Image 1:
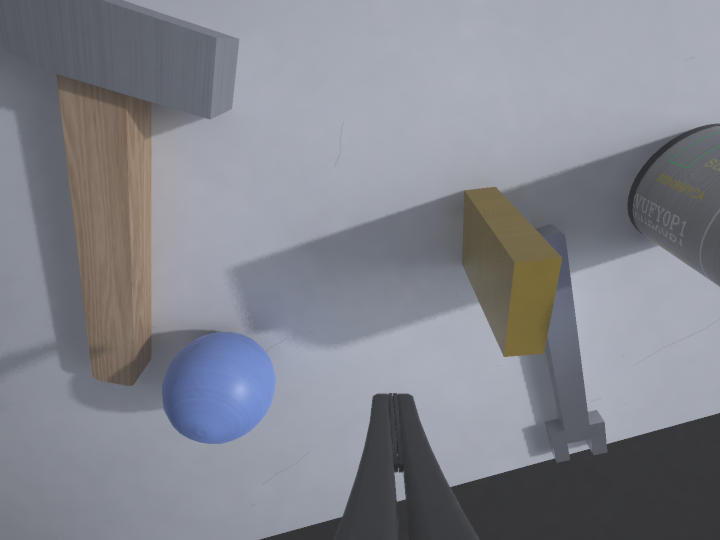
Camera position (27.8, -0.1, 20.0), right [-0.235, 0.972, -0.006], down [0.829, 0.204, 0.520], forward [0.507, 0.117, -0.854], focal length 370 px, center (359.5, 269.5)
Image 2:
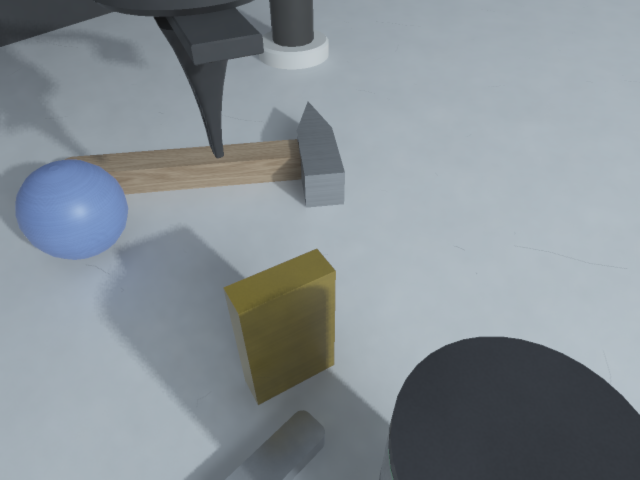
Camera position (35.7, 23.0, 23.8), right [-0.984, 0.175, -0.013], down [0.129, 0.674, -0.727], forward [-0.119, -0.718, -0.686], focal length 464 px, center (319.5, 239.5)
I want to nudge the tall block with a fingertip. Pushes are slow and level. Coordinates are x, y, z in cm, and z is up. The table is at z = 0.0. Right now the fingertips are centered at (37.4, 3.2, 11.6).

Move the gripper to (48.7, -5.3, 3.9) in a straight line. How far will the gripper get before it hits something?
About 12.1 cm
